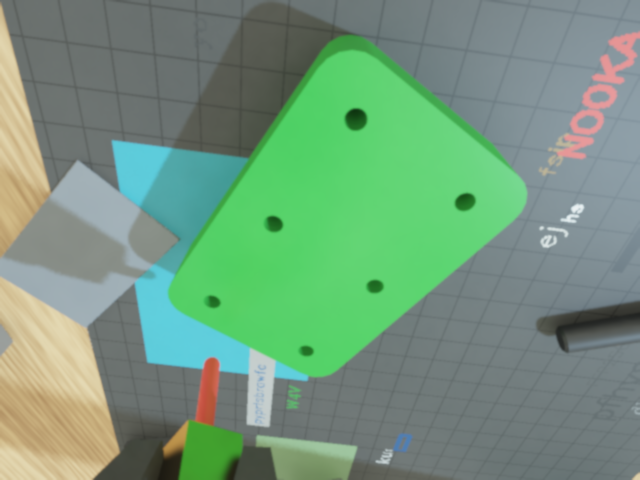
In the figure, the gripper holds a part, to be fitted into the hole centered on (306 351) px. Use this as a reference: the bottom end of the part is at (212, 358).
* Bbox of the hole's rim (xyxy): [298, 345, 314, 356]
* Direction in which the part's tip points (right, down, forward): [-0.11, -0.57, 0.82]
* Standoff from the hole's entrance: 9.3 mm
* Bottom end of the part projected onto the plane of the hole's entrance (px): (219, 337)
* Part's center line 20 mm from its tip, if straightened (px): (195, 413)
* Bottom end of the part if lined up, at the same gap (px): (304, 372)
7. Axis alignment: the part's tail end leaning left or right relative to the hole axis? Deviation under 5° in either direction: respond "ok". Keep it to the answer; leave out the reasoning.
Right
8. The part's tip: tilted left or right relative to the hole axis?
Left
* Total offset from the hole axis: 30.7 mm
